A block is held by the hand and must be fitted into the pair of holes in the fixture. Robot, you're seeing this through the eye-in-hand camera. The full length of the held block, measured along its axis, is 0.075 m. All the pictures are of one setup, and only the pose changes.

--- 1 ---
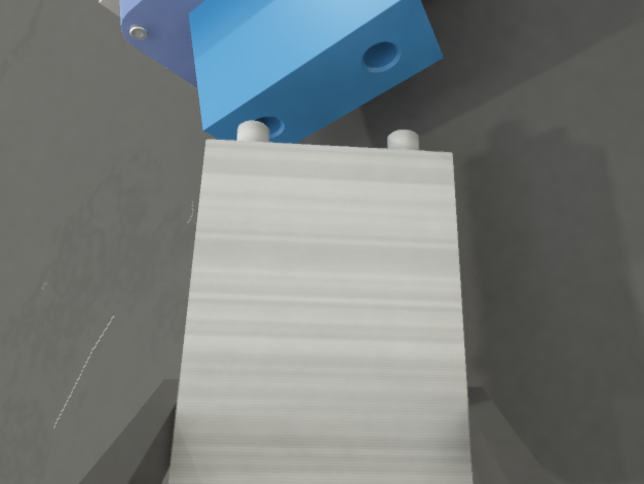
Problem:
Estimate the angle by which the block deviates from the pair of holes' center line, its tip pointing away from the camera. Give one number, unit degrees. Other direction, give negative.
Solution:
-4
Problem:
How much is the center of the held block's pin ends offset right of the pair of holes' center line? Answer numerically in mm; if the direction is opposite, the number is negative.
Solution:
-0.1
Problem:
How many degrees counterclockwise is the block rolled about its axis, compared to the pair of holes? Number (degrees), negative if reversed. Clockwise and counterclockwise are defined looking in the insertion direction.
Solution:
-37
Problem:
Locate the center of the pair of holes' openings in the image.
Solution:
(320, 95)
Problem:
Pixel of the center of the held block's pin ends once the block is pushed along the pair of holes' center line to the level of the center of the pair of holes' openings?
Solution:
(318, 88)

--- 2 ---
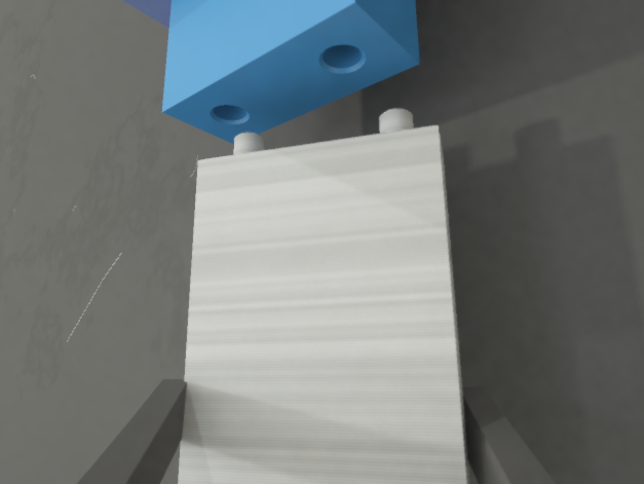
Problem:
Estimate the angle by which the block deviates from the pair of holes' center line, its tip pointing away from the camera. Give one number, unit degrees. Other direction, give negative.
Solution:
0
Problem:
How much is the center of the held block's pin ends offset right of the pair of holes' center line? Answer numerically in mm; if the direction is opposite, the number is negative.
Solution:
8.3
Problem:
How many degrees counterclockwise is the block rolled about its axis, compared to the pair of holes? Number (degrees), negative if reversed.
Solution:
-22
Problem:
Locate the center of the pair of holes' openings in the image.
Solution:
(280, 90)
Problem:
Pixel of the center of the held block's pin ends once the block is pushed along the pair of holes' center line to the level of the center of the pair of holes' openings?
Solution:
(319, 97)

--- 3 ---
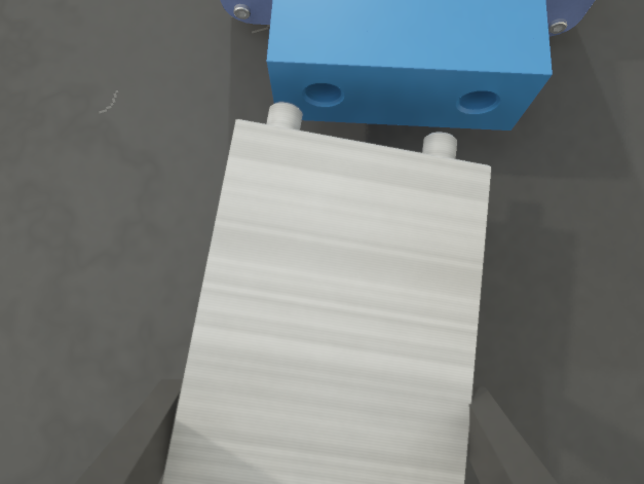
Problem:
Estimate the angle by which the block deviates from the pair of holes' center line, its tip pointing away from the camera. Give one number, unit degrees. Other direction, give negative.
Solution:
-4
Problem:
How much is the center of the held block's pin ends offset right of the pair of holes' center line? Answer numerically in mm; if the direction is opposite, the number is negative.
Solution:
-7.3
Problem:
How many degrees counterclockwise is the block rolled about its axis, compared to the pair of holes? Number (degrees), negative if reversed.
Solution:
-6
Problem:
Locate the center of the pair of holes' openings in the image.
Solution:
(400, 99)
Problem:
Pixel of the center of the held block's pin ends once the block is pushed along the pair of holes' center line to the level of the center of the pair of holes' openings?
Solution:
(365, 96)

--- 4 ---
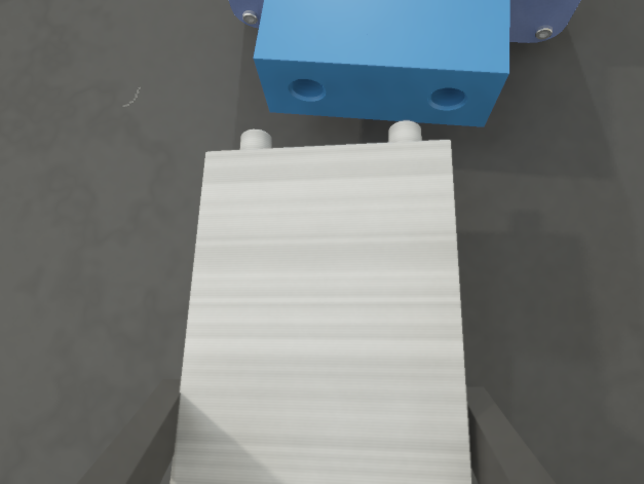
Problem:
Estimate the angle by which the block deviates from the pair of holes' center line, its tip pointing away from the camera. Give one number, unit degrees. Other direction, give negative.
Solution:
1
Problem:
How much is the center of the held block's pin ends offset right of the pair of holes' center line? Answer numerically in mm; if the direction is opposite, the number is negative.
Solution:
-9.6
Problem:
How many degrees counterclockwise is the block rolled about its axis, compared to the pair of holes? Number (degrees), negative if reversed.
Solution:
5
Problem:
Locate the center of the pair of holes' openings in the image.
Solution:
(376, 94)
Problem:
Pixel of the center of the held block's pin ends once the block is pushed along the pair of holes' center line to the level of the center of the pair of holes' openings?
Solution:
(335, 81)

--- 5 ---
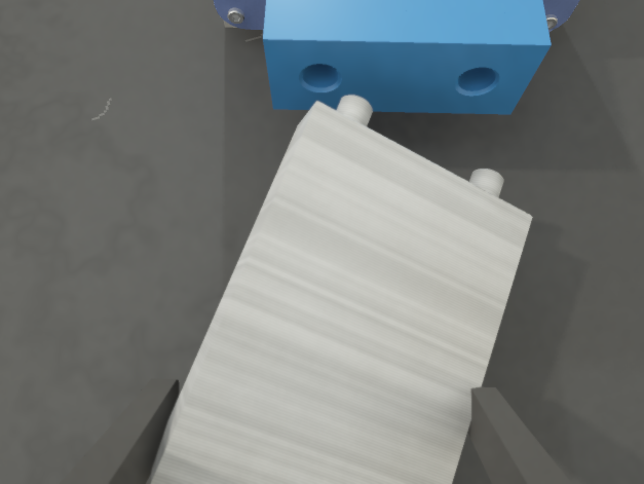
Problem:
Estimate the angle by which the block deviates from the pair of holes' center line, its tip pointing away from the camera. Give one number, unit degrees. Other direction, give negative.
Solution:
-4
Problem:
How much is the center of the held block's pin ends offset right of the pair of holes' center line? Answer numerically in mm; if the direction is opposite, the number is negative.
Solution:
4.9
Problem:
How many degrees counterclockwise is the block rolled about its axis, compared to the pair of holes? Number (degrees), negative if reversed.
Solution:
-20
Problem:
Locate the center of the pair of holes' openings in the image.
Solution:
(398, 80)
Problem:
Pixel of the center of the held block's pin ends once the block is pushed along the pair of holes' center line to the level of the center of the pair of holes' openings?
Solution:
(422, 95)

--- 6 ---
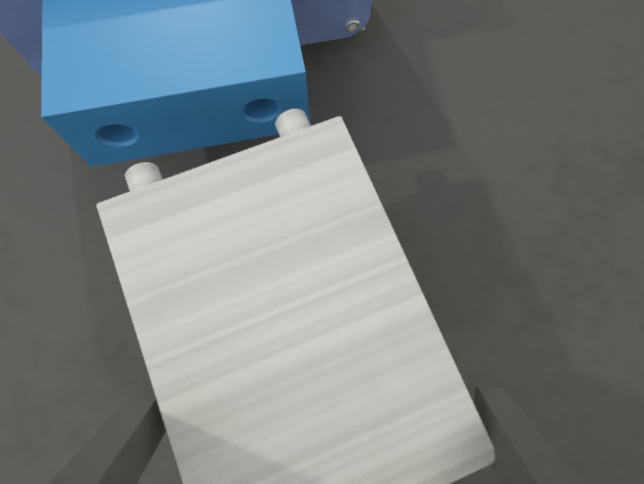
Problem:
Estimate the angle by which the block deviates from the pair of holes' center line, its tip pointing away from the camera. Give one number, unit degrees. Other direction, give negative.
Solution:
-3
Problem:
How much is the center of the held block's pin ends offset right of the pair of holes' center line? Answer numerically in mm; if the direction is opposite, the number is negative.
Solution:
5.2
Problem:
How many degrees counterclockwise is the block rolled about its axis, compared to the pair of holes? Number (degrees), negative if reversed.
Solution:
-2
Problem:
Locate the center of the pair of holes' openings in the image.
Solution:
(189, 123)
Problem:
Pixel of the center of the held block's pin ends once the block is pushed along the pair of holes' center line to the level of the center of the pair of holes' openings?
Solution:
(211, 105)
